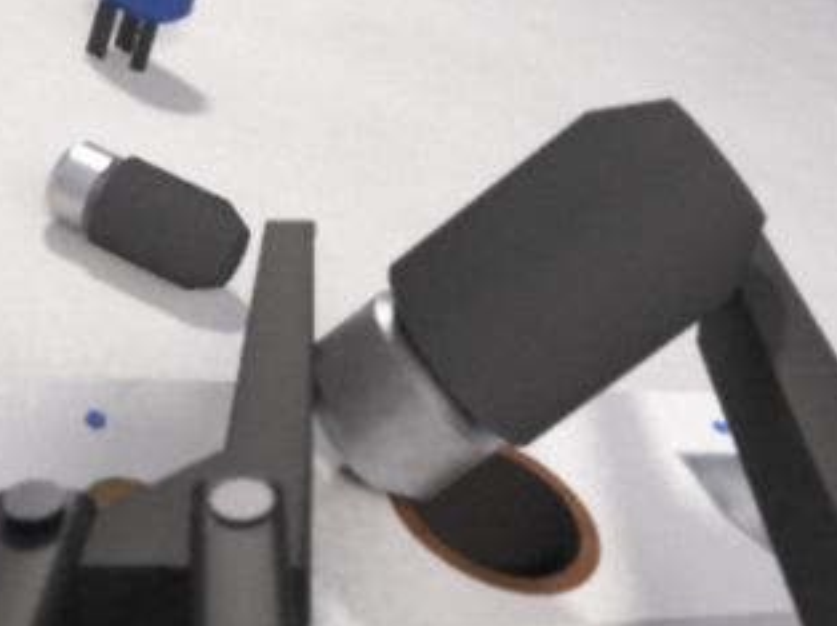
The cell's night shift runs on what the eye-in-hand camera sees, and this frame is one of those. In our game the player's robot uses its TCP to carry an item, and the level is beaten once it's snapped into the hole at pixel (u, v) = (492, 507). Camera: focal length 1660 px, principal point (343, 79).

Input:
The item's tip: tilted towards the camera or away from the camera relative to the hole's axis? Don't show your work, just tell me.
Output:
towards

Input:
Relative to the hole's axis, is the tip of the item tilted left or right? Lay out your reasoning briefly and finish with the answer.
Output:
Tip at (353, 433)
30 mm back along its center line: (589, 254)
If it were straight, that would be at (464, 185)
The difference has a component of 142.9 px right
At about 10.75 px/mm, that's 142.9 / 10.75 = 13.3 mm
Its rear end leans asin(13.3 / 30) = 26° that way, so its tip points left
Answer: left

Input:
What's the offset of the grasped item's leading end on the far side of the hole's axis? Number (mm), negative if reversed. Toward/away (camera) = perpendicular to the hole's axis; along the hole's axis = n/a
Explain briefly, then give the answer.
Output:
Tip at (353, 433), hole at (492, 507)
Gap along the axis ≈ 4.5 mm
Pushed straight in, it lands at (337, 468)
Its miss has a component of 34.8 px towards the camera
Scale that way ≈ 5.82 px/mm
Offset = 34.8 / 5.82 = 6.0 mm
Answer: -6.0

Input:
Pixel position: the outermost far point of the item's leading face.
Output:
(361, 408)

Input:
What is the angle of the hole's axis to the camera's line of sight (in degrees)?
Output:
55 degrees

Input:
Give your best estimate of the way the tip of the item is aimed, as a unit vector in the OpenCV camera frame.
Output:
[-0.75, 0.62, 0.23]

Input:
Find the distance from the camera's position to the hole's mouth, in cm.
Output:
17.6 cm

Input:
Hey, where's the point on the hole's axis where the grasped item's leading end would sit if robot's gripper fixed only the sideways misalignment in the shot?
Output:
(509, 474)
